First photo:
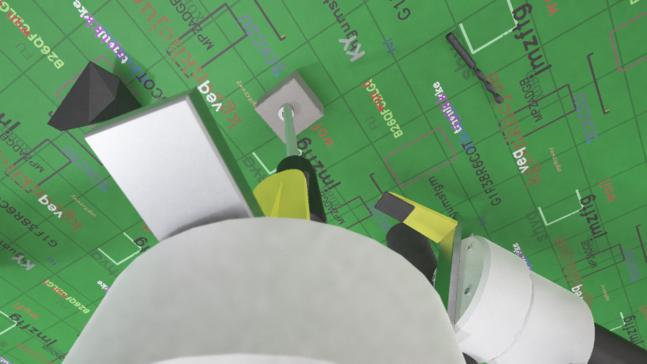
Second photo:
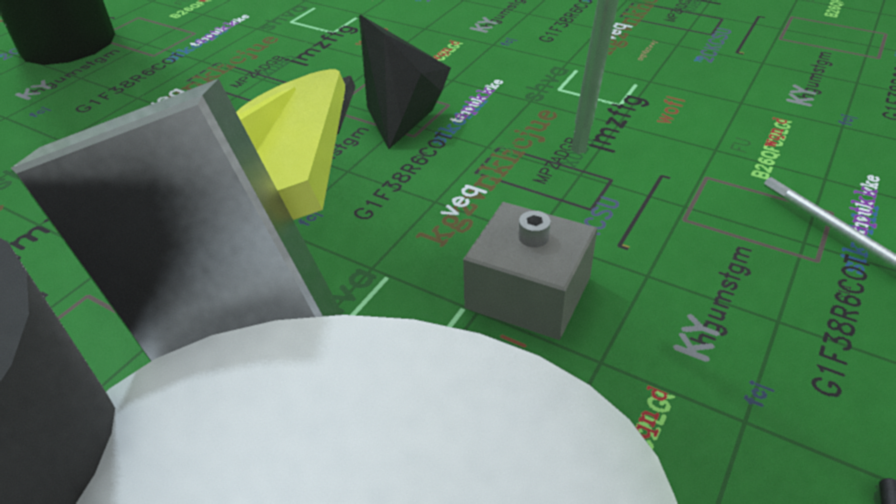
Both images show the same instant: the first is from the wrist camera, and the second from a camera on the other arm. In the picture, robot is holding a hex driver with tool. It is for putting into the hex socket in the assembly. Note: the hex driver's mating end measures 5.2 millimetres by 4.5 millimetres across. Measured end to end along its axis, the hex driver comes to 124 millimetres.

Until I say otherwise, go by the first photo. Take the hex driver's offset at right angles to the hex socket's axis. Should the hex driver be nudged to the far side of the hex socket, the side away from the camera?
Yes

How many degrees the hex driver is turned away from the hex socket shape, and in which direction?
17° clockwise

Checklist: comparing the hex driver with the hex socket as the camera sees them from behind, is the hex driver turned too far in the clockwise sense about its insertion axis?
Yes

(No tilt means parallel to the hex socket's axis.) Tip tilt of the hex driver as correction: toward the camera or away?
As correction, the tip should be tilted 2° toward the camera.

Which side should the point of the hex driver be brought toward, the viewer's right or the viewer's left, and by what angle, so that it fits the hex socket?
The viewer's right, 6°

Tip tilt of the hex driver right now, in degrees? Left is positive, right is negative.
+6°

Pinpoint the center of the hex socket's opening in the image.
[285, 114]

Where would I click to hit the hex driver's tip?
[287, 108]

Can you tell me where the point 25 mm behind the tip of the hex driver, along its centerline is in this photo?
[288, 123]

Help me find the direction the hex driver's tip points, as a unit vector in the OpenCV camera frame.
[-0.12, -0.48, 0.87]

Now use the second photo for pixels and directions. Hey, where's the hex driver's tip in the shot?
[578, 149]

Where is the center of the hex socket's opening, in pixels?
[534, 220]

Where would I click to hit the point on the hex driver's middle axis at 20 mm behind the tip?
[589, 93]

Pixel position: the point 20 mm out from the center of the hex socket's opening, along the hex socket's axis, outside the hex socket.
[538, 170]

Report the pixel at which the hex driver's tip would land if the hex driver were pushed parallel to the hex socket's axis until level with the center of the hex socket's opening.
[571, 214]

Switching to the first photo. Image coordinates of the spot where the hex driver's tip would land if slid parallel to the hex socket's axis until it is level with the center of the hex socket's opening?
[289, 96]
